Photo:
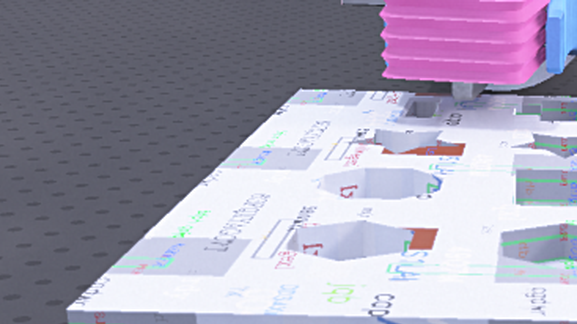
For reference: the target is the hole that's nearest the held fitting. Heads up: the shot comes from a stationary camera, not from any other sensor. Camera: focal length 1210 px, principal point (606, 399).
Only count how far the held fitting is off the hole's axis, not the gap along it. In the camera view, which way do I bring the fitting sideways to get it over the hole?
To the left
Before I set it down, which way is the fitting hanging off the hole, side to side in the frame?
Right
